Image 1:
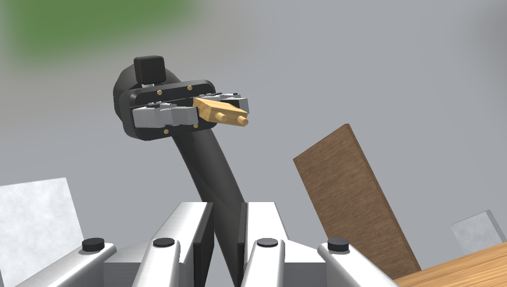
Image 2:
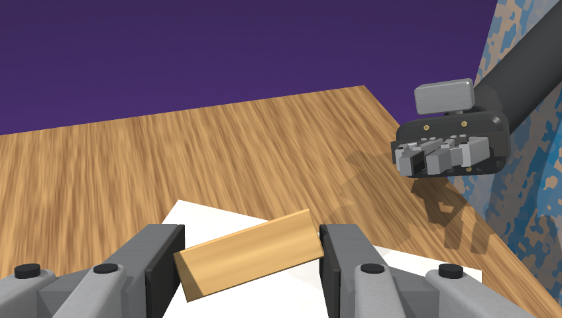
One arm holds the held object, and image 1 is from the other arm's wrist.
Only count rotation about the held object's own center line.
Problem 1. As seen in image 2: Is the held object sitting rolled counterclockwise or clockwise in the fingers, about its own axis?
counterclockwise

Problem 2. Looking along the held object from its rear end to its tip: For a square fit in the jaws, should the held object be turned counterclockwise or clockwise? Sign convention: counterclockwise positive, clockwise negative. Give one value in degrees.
-18

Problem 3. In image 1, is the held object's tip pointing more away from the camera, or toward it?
toward

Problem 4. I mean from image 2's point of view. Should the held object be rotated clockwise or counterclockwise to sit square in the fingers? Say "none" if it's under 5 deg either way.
clockwise
